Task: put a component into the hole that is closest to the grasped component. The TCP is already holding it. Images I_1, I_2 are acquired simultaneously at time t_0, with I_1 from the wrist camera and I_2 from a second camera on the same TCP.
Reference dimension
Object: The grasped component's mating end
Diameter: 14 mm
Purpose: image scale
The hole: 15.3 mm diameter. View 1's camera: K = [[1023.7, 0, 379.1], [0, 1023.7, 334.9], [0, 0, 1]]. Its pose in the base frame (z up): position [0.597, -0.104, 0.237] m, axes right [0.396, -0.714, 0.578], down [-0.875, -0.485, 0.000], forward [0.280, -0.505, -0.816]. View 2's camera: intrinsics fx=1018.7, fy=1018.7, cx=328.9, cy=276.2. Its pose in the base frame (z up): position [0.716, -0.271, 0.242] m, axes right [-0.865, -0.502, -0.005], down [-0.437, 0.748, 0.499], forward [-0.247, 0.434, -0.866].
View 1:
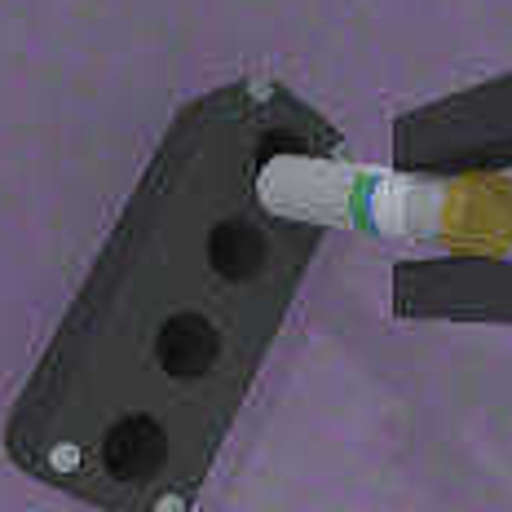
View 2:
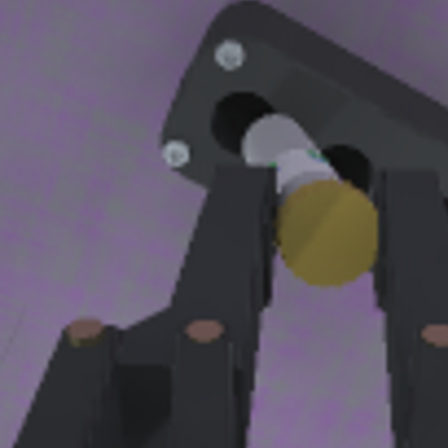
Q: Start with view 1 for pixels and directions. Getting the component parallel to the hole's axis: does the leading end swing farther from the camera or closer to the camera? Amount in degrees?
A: Farther, 5°

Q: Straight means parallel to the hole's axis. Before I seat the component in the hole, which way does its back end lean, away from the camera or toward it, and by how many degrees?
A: Away from the camera, by 5 degrees.

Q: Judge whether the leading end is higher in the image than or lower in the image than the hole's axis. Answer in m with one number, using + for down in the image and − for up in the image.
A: 0.0056

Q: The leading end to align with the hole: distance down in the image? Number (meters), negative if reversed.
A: -0.0056

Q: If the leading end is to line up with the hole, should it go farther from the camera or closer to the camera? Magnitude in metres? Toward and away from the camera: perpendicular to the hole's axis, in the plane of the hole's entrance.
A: Farther, 0.0051 m

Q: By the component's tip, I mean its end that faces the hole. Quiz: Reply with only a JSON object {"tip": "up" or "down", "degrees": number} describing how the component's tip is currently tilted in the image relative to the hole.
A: {"tip": "up", "degrees": 14}
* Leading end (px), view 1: (280, 185)
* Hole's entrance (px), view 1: (283, 159)
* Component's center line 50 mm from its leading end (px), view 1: (439, 210)
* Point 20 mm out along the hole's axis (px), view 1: (329, 146)
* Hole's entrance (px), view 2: (244, 124)
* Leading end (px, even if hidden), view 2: (274, 145)
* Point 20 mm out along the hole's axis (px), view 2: (236, 160)
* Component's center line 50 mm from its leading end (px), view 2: (316, 213)
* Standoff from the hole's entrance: 0.0041 m
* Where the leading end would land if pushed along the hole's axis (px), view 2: (275, 138)
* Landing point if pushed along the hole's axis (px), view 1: (271, 187)
